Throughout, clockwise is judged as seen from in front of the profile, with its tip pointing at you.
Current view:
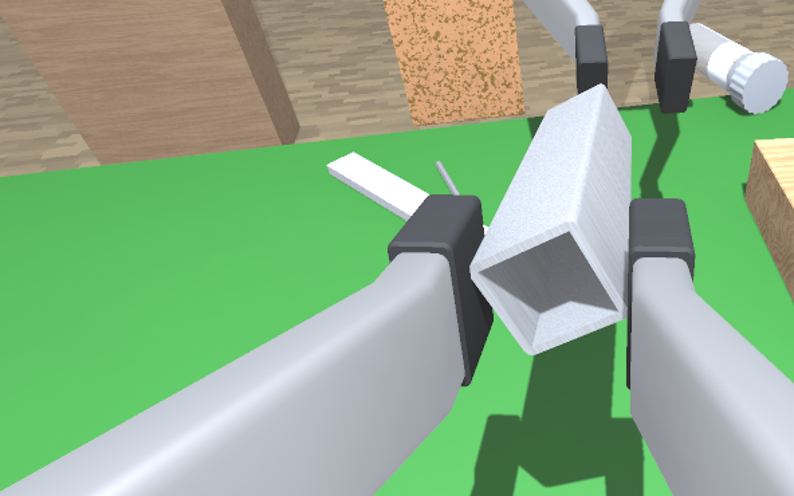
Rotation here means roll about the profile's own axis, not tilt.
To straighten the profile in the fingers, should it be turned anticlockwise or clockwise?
anticlockwise

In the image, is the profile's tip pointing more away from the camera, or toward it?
away

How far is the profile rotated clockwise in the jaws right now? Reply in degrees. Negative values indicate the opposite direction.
28
